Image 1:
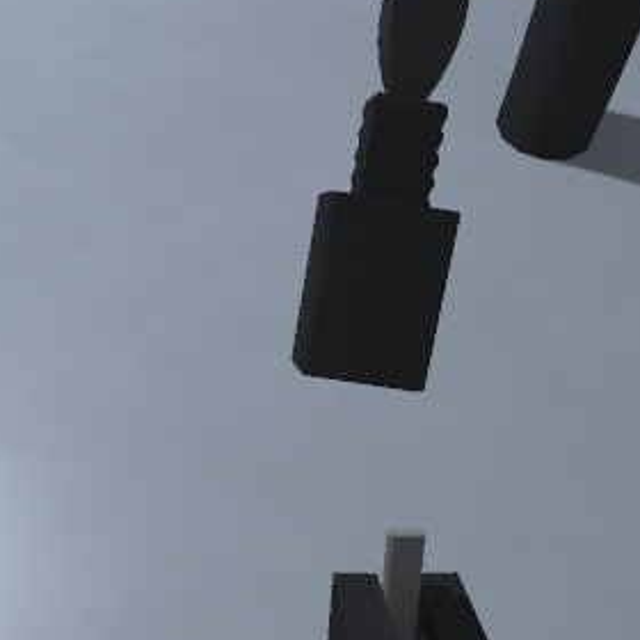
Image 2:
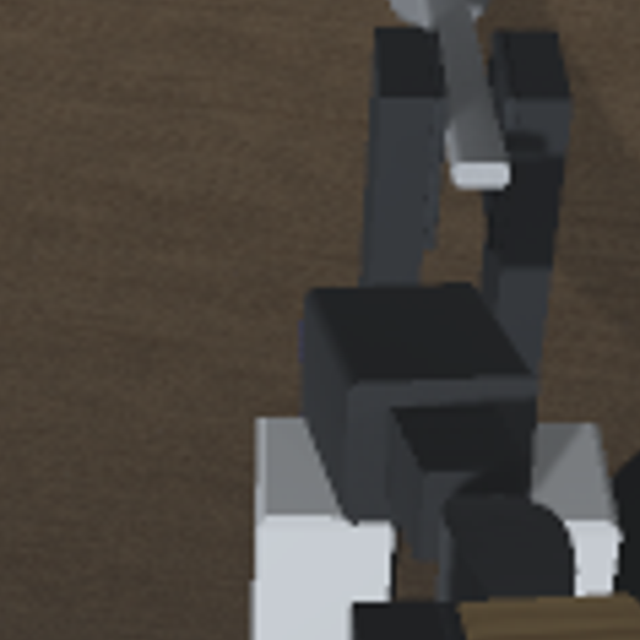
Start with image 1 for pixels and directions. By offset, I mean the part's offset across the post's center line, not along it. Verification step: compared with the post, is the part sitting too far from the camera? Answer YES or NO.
NO
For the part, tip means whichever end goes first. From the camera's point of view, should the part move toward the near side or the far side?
Toward the far side.
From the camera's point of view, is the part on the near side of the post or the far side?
The near side.
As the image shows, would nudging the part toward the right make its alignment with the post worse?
No
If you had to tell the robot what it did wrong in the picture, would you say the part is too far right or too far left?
I'd say it's too far left.
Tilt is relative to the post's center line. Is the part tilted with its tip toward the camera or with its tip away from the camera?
It's tilted 7° with its tip toward the camera.
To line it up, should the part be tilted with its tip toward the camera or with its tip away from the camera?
Tilt it 7° with its tip away from the camera.
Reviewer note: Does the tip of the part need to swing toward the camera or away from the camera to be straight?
The tip needs to swing 7° away from the camera.
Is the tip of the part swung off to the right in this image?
No.
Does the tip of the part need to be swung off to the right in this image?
Yes.
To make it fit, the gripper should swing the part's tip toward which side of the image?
Right
